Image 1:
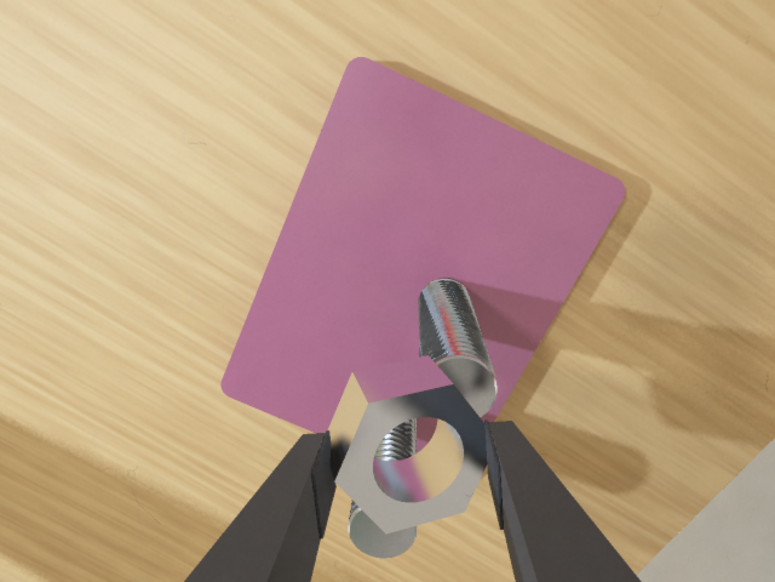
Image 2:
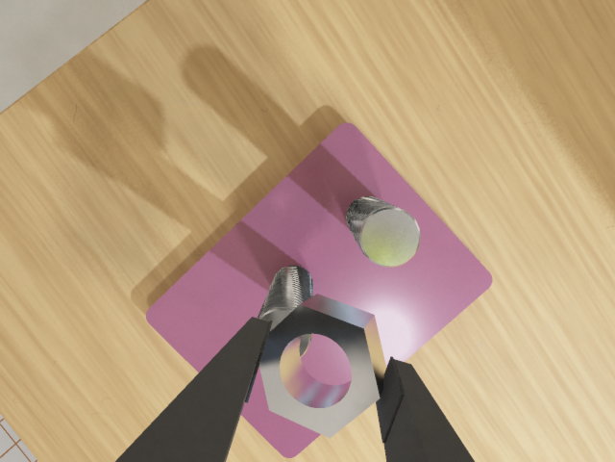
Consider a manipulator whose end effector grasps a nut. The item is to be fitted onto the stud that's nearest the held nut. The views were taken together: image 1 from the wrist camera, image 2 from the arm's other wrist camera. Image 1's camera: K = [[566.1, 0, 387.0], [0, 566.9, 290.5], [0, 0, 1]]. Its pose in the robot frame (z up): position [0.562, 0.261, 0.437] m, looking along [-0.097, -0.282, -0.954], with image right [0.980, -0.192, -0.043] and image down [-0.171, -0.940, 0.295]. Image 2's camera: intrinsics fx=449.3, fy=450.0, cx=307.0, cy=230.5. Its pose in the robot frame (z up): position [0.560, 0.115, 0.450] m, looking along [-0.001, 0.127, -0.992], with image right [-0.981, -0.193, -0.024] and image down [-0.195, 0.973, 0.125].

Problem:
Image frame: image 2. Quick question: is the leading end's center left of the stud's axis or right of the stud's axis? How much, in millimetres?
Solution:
Right, 19.2 mm

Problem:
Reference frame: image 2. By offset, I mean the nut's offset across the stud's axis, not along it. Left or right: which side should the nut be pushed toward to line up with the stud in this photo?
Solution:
left

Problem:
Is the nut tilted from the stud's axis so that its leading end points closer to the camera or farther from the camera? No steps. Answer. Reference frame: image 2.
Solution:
Farther

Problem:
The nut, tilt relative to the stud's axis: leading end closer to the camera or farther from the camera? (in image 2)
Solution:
Farther

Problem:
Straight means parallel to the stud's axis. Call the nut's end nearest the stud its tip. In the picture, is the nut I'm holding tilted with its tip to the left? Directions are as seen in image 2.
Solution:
No

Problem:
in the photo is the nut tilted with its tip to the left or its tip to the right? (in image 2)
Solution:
right
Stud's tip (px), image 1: [459, 391]
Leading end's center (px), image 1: [397, 423]
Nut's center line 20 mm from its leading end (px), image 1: [418, 459]
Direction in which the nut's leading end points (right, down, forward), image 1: [-0.25, -0.25, 0.93]
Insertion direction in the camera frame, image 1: [0.04, -0.30, 0.95]
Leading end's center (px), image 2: [330, 352]
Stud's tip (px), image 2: [281, 337]
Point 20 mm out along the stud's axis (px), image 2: [276, 357]
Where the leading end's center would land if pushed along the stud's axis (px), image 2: [330, 342]
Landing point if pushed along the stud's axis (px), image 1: [398, 406]

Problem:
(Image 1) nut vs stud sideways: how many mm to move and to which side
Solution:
18.7 mm, right
